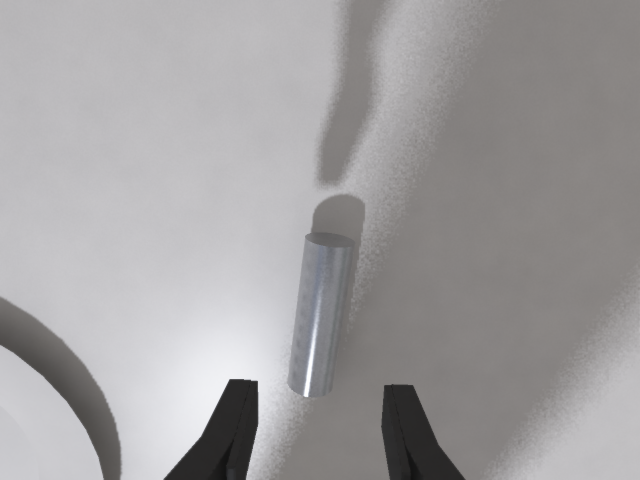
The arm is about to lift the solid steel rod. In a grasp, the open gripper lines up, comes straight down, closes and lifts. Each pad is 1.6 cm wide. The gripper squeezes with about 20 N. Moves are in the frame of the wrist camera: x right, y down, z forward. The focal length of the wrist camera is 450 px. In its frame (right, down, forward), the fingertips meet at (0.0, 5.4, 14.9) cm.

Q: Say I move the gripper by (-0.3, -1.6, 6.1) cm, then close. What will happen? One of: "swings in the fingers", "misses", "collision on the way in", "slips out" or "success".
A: slips out

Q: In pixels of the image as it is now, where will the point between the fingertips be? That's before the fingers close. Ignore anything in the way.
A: (314, 322)

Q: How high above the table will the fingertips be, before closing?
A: 1.8 cm

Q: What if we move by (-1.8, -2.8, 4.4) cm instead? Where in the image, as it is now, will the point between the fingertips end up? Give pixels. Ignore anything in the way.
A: (278, 300)

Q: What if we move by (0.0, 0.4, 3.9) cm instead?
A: (320, 379)

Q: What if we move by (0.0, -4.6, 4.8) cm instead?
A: (320, 257)

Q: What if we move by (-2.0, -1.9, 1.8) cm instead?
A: (265, 335)

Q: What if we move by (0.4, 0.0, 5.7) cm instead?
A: (329, 358)
